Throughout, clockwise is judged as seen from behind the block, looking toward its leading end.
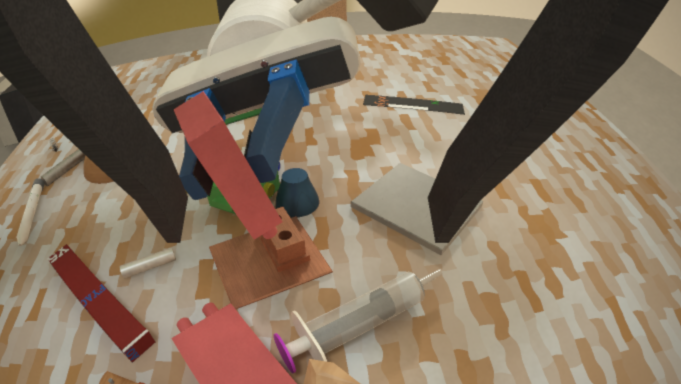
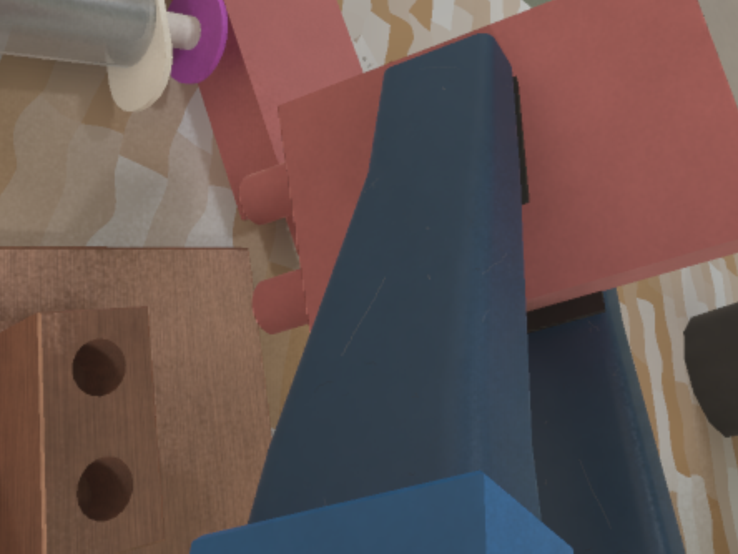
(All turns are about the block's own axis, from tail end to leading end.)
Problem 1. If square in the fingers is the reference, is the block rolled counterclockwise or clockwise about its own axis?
counterclockwise
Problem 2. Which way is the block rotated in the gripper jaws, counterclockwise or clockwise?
counterclockwise
